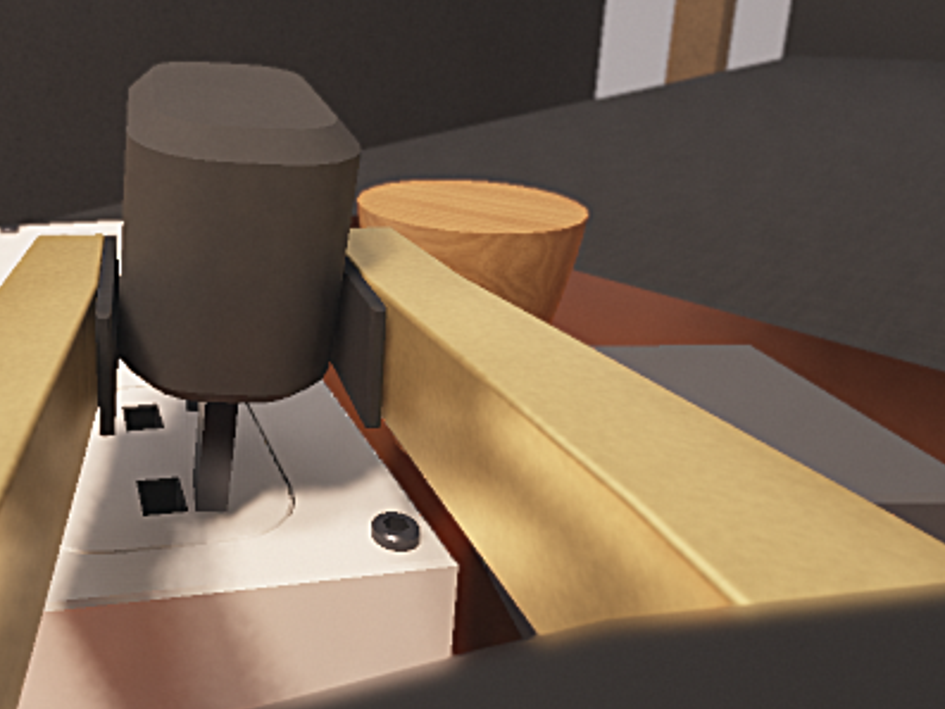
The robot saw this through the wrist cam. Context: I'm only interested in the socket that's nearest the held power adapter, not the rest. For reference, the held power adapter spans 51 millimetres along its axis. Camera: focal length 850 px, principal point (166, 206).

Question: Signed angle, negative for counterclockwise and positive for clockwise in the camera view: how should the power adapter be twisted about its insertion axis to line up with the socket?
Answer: -6°

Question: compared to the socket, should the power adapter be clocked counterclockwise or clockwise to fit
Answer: counterclockwise

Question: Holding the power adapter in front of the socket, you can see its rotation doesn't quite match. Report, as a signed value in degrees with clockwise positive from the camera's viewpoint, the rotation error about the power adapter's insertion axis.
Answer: +6 degrees

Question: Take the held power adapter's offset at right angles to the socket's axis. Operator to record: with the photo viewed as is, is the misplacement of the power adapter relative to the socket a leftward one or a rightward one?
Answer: Rightward

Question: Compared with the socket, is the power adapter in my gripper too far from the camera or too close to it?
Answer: It's too close to the camera.

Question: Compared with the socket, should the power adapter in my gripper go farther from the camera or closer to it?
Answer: It should go farther from the camera.

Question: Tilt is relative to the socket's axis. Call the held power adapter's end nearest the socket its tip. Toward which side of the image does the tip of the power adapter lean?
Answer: Left

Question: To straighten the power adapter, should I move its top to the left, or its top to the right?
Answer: Top to the left

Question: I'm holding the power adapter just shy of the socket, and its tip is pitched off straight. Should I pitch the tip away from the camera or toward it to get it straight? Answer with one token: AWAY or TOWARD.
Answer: TOWARD

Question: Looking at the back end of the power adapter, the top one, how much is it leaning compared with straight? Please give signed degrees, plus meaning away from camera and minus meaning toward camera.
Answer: -6°
